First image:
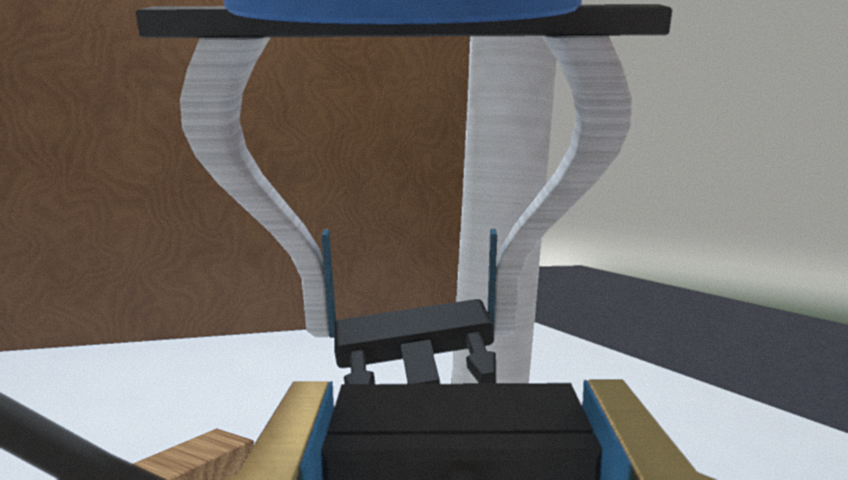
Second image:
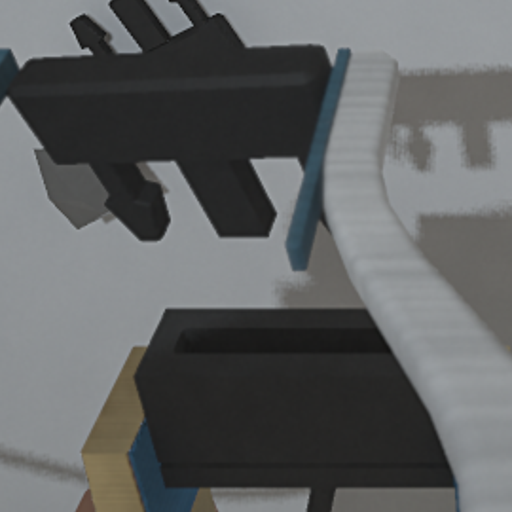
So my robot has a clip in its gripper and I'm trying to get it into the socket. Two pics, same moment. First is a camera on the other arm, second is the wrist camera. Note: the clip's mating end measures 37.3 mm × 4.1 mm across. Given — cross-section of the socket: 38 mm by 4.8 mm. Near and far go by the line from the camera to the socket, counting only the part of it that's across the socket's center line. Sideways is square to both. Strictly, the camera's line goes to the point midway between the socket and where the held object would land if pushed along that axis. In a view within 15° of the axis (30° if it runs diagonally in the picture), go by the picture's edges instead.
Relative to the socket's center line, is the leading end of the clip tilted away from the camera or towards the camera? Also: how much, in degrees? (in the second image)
away, 7 degrees

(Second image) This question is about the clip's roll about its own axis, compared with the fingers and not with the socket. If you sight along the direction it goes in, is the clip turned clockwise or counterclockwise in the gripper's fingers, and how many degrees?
Clockwise, 5 degrees

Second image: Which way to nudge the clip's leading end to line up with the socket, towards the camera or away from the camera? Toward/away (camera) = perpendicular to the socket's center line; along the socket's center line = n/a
towards

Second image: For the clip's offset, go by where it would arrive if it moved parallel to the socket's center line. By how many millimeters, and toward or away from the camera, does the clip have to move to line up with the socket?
6 mm toward the camera.

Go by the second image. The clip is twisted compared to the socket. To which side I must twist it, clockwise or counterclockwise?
Counterclockwise

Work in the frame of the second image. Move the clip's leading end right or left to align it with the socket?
right

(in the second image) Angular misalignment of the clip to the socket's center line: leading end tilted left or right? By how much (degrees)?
right, 12 degrees

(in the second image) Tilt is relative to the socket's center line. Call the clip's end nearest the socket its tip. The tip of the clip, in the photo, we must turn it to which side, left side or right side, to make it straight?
left
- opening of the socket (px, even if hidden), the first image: (456, 412)
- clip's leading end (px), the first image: (425, 390)
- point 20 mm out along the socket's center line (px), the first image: (453, 371)
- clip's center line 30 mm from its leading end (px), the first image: (410, 323)
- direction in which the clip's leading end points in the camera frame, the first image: [0.14, 0.41, -0.90]
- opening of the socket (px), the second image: (303, 340)
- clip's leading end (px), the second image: (249, 228)
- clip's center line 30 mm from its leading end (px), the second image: (169, 80)
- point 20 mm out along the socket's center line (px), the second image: (286, 239)
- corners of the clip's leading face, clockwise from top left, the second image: (149, 218), (363, 214), (356, 238), (137, 241)
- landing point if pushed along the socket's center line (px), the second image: (267, 320)
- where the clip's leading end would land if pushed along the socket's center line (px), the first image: (424, 430)
